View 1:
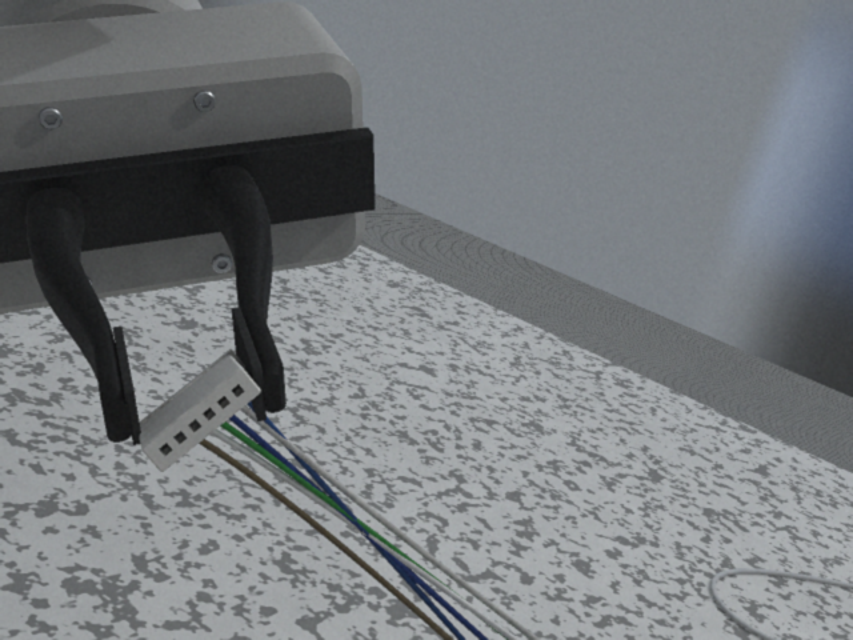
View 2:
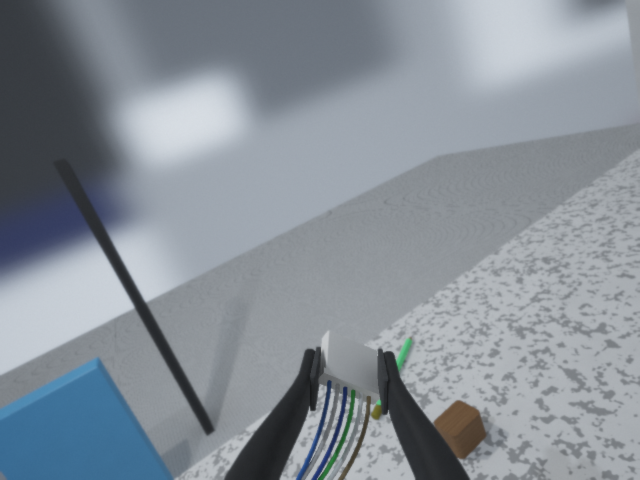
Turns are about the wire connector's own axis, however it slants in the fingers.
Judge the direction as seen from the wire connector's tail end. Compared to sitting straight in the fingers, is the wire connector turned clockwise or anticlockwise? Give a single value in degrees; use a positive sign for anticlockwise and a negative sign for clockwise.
-30
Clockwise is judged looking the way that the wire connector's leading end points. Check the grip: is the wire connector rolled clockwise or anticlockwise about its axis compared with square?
clockwise
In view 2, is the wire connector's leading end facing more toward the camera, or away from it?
away
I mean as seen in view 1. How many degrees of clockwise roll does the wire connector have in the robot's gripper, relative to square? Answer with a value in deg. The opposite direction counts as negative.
-30
